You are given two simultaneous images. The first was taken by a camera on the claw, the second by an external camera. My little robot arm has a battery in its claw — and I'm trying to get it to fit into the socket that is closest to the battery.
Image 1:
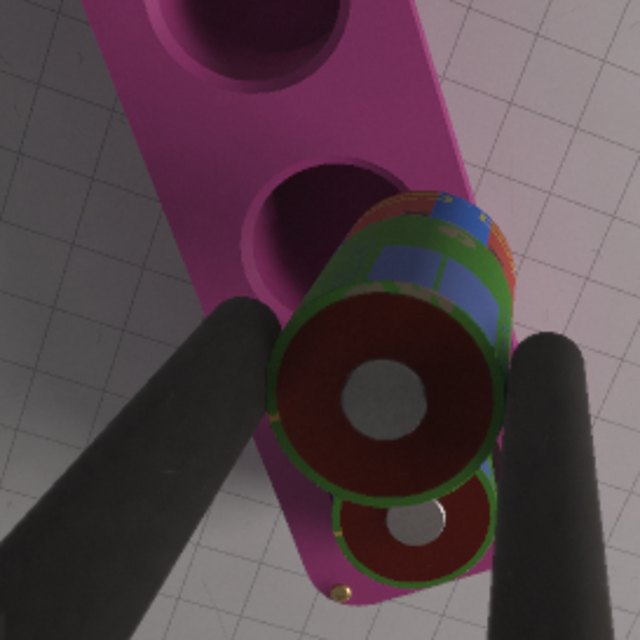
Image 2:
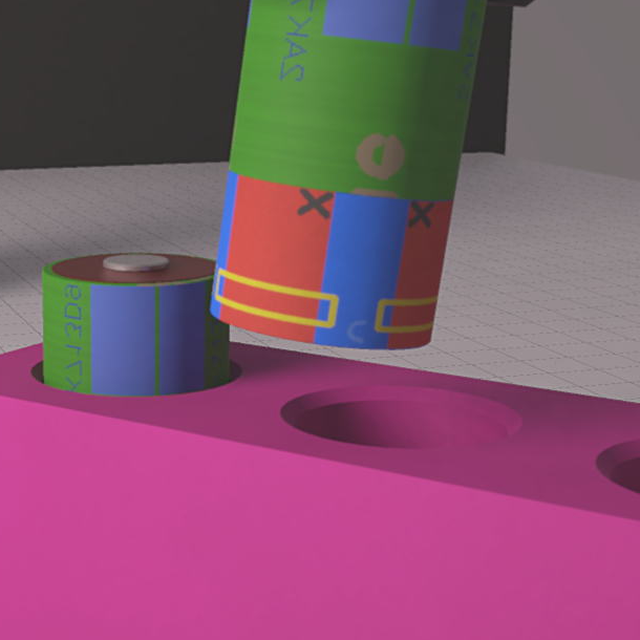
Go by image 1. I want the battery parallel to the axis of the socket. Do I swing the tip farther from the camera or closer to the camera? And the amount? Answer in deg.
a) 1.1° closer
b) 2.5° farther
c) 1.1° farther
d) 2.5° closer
d
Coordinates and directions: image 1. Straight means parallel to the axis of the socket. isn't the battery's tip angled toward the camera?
no
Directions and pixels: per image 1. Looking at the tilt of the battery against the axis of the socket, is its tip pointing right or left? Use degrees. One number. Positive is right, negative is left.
+6.6
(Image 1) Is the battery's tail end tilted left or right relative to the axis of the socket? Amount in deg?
left, 6.6°
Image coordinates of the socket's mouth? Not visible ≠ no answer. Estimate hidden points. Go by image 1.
[337, 248]
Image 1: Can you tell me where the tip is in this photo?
[426, 276]
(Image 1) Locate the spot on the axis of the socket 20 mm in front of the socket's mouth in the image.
[331, 281]
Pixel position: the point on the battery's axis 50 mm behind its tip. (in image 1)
[394, 369]
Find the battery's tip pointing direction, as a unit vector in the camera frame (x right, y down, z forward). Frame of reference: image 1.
[0.02, -0.25, 0.97]
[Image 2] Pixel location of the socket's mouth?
[399, 415]
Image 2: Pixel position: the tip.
[319, 326]
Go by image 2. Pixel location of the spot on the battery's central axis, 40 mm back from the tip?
[359, 54]
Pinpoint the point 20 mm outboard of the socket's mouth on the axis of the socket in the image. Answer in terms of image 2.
[404, 290]
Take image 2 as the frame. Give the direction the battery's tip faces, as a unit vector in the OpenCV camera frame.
[-0.11, 0.97, 0.23]
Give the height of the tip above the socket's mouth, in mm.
17 mm
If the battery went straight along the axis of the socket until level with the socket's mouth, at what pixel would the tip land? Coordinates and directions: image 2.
[316, 432]
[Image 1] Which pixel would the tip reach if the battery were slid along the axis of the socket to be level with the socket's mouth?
[425, 250]
